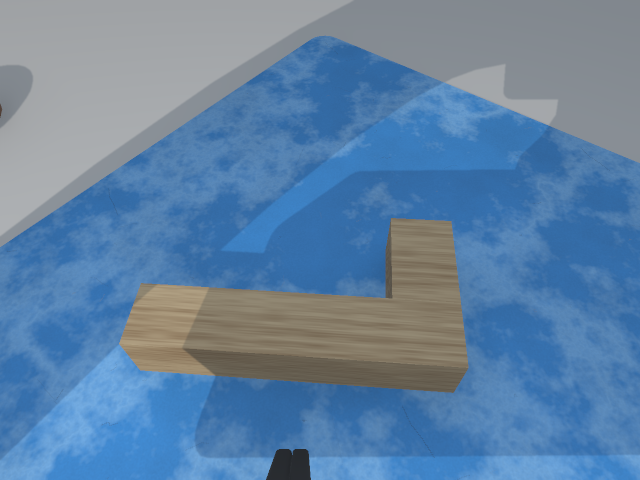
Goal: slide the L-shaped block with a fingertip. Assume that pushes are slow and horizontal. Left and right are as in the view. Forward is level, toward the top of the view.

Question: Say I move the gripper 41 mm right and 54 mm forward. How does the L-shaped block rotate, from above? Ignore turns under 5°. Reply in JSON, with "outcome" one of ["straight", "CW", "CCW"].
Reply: {"outcome": "CCW"}
